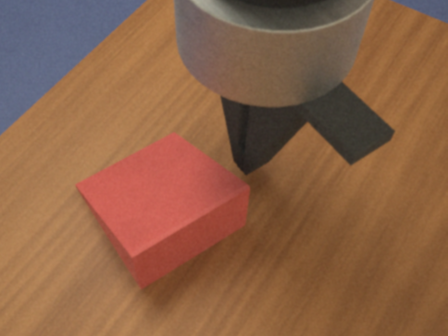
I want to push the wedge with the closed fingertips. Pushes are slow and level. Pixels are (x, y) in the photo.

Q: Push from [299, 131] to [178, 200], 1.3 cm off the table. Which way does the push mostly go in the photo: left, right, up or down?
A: left

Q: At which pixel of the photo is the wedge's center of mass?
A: [167, 207]

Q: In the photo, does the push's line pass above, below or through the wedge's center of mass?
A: Through it

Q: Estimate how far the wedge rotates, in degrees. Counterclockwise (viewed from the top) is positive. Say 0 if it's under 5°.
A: 0
